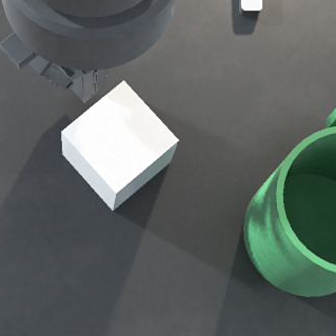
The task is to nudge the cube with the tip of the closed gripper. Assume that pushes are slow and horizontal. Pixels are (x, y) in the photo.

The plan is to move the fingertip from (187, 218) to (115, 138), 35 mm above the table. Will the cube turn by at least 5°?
No
